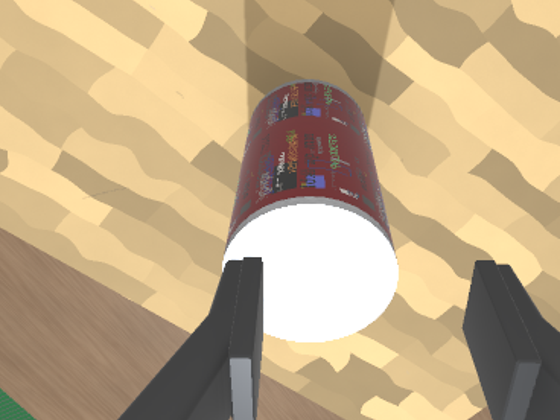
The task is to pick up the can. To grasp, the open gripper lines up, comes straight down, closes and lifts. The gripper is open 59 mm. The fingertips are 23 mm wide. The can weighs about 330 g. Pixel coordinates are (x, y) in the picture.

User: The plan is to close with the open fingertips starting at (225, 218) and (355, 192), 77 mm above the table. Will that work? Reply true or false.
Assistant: false
